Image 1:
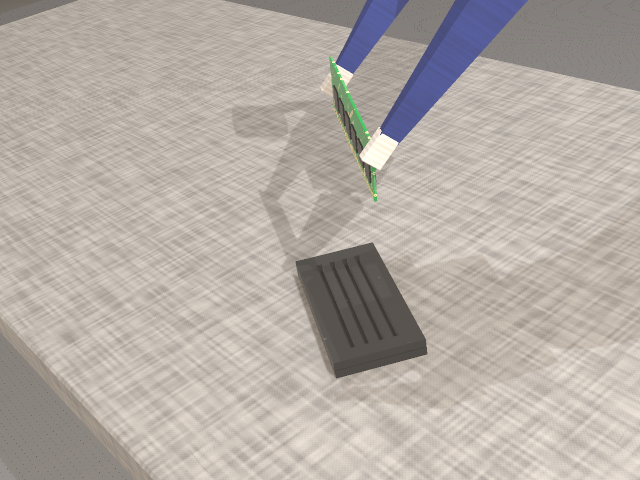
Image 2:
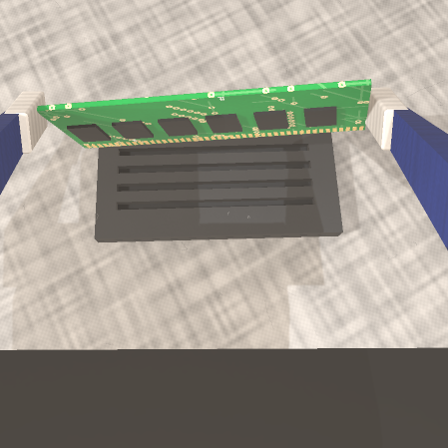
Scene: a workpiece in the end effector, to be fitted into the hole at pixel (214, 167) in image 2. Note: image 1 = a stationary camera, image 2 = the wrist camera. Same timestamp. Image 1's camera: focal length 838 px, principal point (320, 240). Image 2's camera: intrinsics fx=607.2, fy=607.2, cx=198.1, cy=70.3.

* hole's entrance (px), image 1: (348, 299)
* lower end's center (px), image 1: (354, 153)
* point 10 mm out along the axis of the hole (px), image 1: (346, 286)
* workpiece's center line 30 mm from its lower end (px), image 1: (350, 109)
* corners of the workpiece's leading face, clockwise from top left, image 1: (335, 113), (338, 113), (376, 198), (373, 199)
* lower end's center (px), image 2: (219, 137)
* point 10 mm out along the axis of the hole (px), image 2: (214, 161)
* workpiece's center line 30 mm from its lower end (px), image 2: (200, 105)
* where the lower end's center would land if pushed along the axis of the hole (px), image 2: (215, 202)
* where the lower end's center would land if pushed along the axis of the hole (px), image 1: (374, 292)

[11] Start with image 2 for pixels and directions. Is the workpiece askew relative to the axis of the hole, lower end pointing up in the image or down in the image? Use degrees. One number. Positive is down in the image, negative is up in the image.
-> -1

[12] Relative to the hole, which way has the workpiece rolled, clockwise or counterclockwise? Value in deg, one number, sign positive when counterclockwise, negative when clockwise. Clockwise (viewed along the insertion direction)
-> -1

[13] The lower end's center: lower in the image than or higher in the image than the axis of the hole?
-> lower

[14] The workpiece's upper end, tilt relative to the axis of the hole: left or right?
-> left

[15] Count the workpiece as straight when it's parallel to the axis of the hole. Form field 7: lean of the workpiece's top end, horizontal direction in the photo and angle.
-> Left, 11°

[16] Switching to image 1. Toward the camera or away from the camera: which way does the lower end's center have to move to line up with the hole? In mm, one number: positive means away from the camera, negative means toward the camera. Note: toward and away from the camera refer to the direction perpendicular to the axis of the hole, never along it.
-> -3.1
